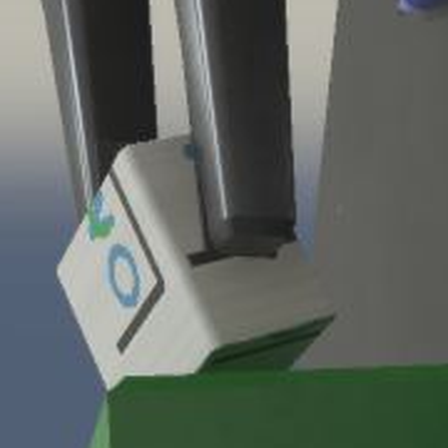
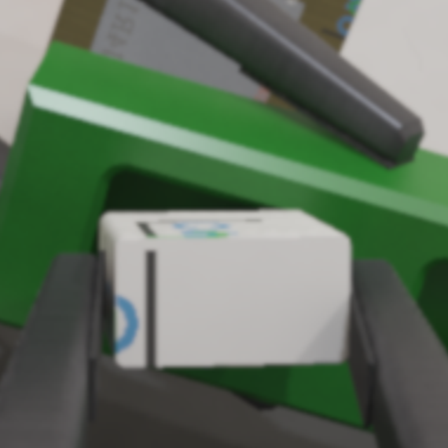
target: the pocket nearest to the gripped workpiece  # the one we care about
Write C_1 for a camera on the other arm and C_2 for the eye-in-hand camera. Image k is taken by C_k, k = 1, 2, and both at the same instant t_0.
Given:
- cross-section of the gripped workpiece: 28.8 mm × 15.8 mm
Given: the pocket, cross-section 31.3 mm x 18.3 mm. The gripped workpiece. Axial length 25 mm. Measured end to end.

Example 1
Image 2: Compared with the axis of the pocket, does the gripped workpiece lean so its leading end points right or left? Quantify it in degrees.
left, 9°
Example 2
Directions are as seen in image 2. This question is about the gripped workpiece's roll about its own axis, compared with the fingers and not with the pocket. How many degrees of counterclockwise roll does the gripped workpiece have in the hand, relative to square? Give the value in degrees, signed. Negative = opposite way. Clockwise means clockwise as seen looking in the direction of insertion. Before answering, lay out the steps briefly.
Across its leading end, its midline runs from (100, 270) to (305, 267)
Square in the fingers, that would run from (100, 268) to (305, 269)
So it's rolled about 1° counterclockwise
Final answer: 1
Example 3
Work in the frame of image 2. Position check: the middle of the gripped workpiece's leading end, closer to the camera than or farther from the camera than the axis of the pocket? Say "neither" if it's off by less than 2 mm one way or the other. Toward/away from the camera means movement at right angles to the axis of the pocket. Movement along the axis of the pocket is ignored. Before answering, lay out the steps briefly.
Image 2: leading end at (203, 269), pocket at (201, 257)
Image 1: leading end at (230, 387), pocket at (240, 428)
Let g be the gap along the axis, d the offset away from image 2's camera, and s the offset to the right in image 2
s ≈ 0.5 mm
In image 2 it looks 1.5 mm out along the axis: 0.42 g + 0.91 d = 1.5
In image 1 it looks 4.8 mm out along the axis: 0.98 g - 0.06 d - 0.17 s = 4.8
Solving: g = 4.9 mm, d = -0.6 mm
Final answer: neither
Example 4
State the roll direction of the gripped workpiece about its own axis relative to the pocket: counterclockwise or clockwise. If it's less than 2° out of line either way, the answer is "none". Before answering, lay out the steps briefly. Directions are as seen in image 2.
Across its leading end, its midline runs from (100, 270) to (305, 267)
Matched to the pocket, that would run from (103, 243) to (302, 294)
So it's rolled about 15° counterclockwise
Final answer: counterclockwise
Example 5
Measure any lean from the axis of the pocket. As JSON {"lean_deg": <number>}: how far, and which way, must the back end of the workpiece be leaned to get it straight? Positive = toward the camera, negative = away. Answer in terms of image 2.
{"lean_deg": -18}
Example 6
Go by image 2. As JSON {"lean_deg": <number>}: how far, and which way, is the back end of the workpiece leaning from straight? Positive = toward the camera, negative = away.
{"lean_deg": 18}
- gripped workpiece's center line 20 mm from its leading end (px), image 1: (161, 236)
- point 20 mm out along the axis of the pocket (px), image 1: (227, 258)
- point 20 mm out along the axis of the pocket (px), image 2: (192, 323)
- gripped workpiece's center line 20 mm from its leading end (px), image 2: (227, 293)
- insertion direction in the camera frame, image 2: [0.10, -0.29, 0.95]
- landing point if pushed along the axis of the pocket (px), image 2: (205, 254)
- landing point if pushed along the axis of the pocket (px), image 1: (233, 429)
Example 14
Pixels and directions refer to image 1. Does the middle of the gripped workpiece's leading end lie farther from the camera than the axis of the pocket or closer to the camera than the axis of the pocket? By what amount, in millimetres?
farther, 0.3 mm
